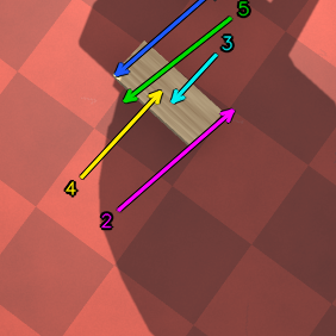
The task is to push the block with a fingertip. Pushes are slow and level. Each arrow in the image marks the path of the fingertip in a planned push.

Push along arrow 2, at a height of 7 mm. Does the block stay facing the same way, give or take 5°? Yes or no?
No
